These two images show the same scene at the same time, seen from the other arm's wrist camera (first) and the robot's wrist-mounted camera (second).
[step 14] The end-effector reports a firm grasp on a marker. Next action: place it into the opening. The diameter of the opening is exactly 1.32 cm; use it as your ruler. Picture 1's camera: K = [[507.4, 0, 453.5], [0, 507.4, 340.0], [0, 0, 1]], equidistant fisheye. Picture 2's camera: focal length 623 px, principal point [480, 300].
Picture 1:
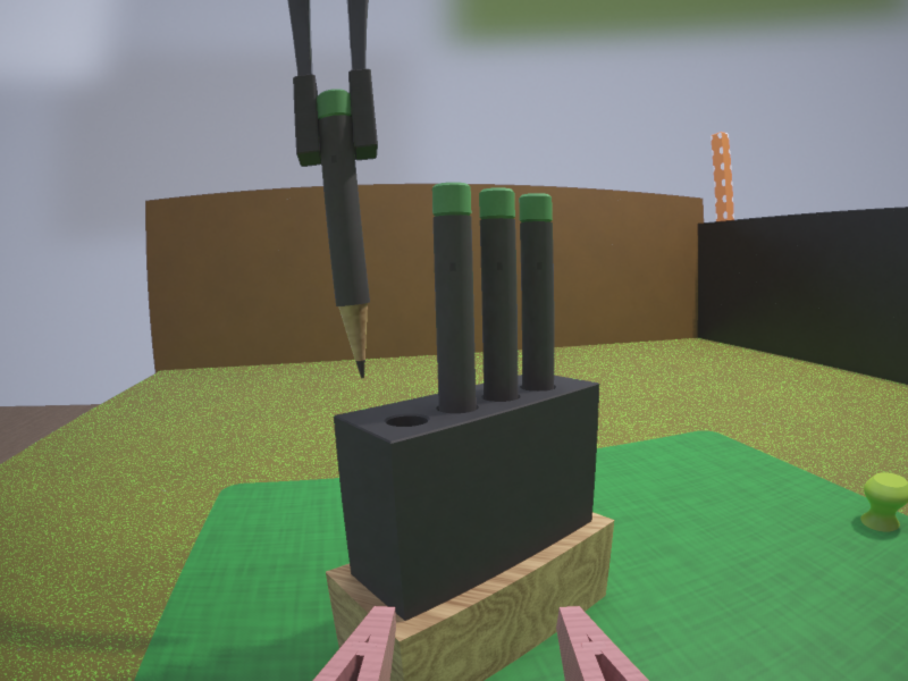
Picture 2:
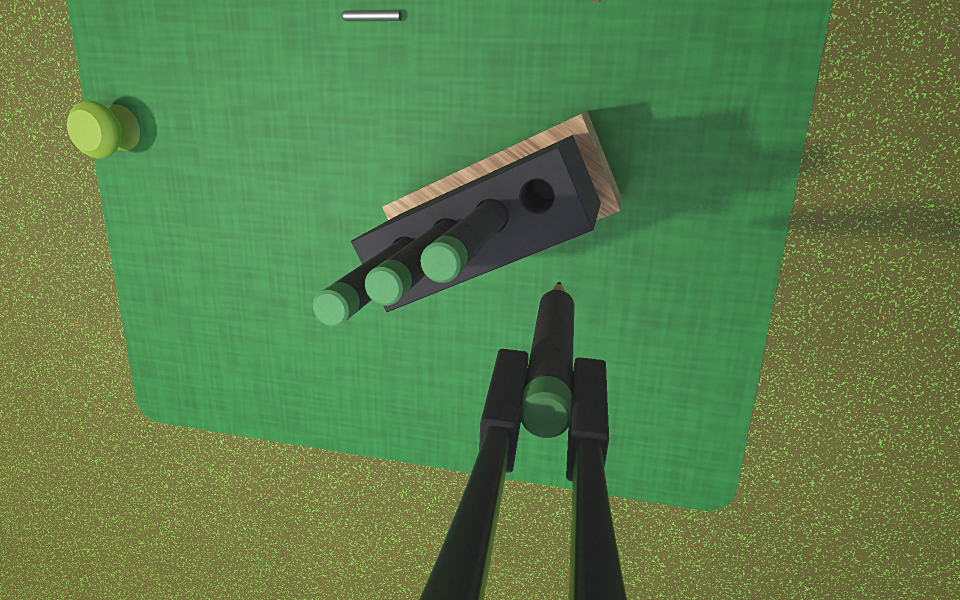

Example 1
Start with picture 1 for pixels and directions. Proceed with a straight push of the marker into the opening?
No. Tilt the marker's back end 4° to the right, pivoting on its leading end. Shift the marker 14 mm to the right and 32 mm nearer to the camera. Then guide it straight in.
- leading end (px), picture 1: [362, 378]
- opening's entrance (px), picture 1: [407, 419]
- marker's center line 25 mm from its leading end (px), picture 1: [353, 311]
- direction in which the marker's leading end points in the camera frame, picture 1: [0.10, 0.98, 0.15]
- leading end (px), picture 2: [559, 283]
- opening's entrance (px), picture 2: [537, 196]
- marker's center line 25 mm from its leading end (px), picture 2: [557, 303]
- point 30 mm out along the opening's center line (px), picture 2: [525, 210]
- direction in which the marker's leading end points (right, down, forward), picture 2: [0.15, -0.33, 0.93]
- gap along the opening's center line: 8 mm
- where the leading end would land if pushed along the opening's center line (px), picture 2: [561, 277]
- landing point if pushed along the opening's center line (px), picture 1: [364, 397]
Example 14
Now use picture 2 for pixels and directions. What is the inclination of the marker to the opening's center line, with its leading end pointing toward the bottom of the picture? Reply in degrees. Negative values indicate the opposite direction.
0
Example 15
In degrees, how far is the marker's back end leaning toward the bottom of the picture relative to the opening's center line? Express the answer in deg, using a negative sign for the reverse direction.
0
